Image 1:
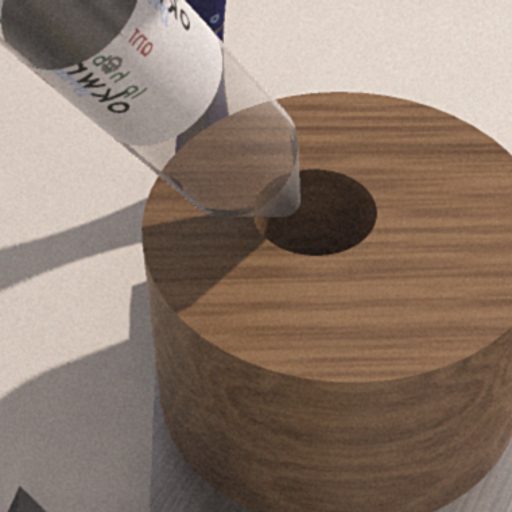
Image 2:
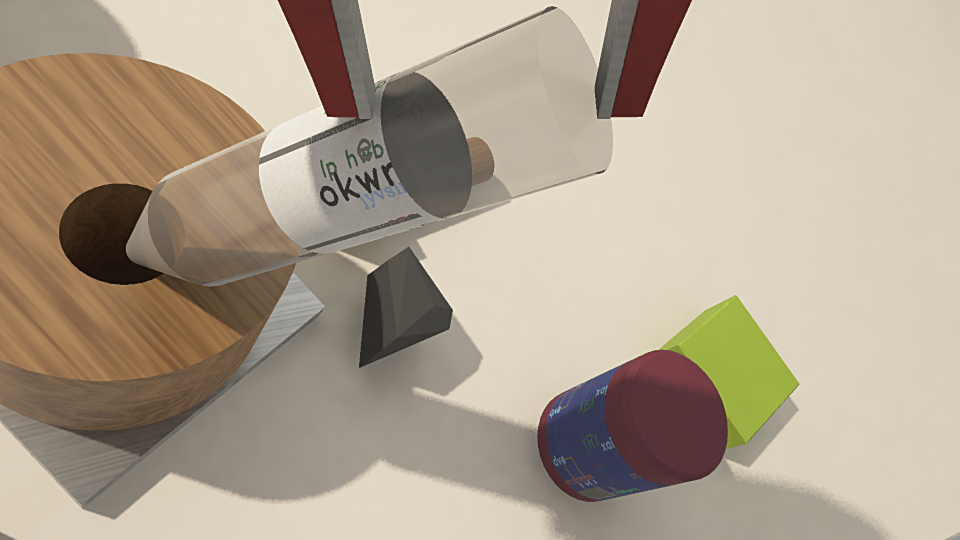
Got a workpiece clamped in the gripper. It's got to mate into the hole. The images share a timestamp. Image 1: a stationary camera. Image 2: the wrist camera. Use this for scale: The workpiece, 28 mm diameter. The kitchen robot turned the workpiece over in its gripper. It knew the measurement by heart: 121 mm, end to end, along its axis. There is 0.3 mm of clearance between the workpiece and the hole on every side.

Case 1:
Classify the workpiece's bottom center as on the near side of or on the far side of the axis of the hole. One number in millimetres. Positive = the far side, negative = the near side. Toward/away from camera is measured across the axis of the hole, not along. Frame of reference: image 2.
-6

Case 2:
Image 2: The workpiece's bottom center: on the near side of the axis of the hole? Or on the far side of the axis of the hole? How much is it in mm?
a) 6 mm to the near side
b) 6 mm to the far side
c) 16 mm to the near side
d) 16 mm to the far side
a

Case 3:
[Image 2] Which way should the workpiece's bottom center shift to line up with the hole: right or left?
Left

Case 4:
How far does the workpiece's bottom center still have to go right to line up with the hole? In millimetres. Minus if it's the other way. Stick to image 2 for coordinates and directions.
-4

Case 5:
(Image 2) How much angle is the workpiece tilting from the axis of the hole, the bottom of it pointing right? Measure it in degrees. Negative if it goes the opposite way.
-31

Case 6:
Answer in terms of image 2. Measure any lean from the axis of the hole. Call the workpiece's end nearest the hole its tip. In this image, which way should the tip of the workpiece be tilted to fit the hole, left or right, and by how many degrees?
Right, 31 degrees

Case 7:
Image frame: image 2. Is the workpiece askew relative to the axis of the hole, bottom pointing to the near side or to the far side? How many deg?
Far side, 7°

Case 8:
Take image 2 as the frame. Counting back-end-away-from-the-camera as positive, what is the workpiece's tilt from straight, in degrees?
-7 degrees
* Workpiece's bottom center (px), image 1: [286, 202]
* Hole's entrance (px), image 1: [315, 211]
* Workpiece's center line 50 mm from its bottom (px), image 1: [182, 103]
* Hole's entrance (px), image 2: [124, 232]
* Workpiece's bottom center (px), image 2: [139, 250]
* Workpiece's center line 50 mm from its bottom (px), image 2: [277, 200]
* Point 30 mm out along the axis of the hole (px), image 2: [127, 173]
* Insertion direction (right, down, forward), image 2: [-0.44, 0.39, 0.81]
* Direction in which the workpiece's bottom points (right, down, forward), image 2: [-0.84, 0.20, 0.50]
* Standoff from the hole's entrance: 2 mm
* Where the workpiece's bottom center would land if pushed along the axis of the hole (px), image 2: [138, 253]
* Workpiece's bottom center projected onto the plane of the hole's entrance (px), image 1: [286, 208]

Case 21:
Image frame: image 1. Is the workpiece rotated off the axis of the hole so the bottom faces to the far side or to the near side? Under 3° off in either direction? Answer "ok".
Far side

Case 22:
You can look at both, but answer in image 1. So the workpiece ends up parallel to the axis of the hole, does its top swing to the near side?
No
